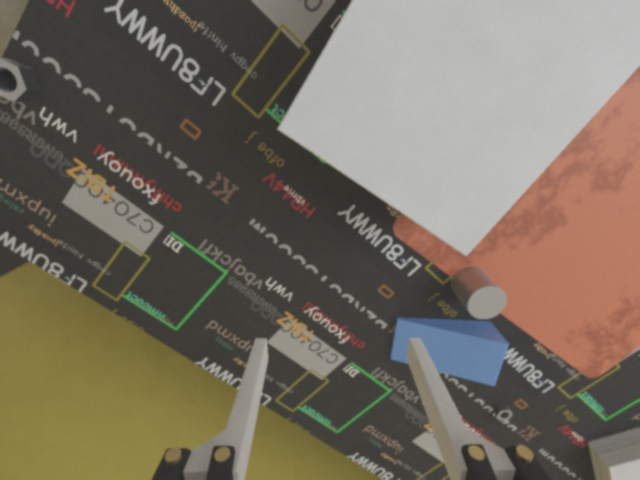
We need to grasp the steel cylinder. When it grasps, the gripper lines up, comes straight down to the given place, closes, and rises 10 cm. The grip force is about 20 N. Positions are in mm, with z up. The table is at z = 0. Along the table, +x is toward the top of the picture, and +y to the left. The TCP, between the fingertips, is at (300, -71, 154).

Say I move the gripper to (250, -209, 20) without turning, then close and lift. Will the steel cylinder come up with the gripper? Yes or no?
Yes

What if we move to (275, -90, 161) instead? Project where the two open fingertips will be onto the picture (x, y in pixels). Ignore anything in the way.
(306, 400) and (444, 399)

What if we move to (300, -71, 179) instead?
(258, 391) and (424, 391)

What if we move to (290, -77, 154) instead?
(280, 364) and (418, 364)

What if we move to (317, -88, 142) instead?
(304, 304) and (440, 304)

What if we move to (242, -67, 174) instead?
(261, 471) and (399, 471)

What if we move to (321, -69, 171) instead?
(253, 337) and (418, 336)

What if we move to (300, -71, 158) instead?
(266, 354) and (410, 354)
